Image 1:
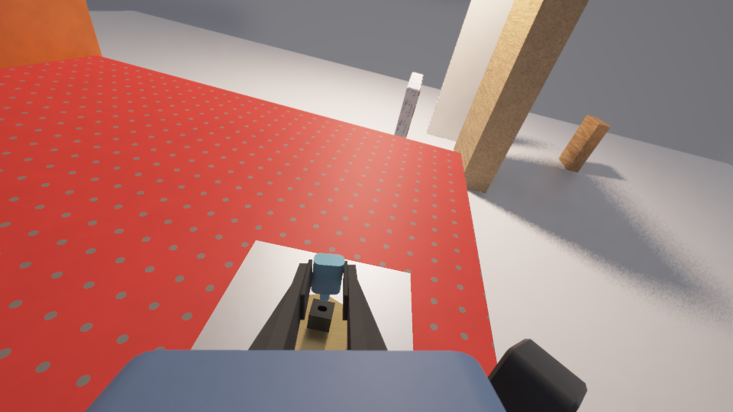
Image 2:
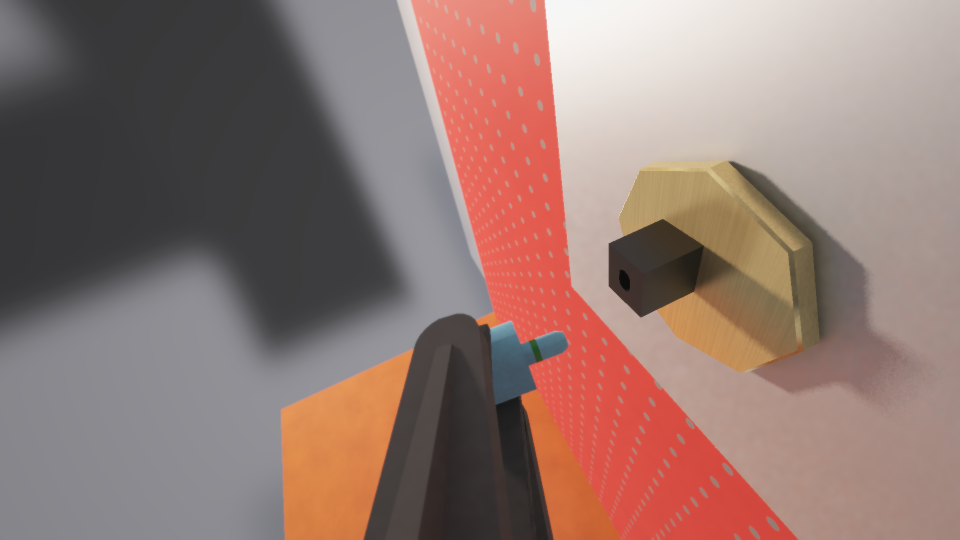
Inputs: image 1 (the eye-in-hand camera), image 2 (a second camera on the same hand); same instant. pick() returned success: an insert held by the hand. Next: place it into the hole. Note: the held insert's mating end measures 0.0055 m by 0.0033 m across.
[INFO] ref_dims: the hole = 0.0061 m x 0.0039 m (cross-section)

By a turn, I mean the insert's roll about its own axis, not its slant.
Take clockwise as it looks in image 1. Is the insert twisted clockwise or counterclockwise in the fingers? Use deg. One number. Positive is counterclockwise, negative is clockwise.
0
